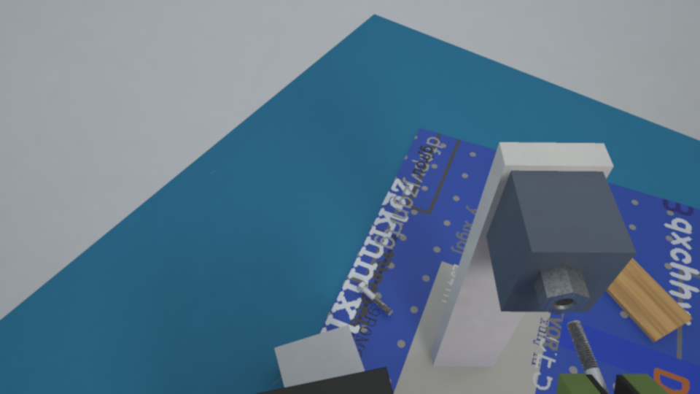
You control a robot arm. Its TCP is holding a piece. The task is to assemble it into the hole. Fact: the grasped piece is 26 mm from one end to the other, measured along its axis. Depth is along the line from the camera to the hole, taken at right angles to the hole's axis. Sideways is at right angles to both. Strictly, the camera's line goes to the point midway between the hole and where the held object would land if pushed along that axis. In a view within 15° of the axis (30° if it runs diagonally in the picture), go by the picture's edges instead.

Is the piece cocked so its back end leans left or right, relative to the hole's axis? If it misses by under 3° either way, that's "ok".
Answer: right
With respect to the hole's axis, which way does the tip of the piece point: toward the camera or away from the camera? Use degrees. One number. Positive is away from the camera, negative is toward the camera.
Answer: -3
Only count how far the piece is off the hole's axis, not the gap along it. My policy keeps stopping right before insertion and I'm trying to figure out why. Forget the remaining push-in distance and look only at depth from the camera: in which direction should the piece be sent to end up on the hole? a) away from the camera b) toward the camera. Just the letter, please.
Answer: b
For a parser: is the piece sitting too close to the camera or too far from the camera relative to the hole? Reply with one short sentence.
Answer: It is too far from the camera.
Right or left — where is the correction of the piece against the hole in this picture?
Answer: Left
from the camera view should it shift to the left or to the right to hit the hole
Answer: to the left
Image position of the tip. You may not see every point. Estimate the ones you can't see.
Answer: (573, 323)
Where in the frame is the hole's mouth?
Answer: (564, 303)
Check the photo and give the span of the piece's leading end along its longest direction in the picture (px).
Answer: 15 px
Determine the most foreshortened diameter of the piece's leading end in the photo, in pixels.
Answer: 5 px
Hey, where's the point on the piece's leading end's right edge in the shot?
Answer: (580, 321)
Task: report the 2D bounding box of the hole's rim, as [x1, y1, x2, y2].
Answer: [555, 299, 574, 308]
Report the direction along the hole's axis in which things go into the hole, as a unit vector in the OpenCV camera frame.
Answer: [0.00, -0.78, 0.63]
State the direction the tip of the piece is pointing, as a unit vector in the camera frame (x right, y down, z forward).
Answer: [-0.10, -0.78, 0.62]
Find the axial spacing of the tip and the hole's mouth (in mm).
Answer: 5.4 mm
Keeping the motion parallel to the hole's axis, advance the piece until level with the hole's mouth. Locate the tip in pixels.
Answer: (568, 305)
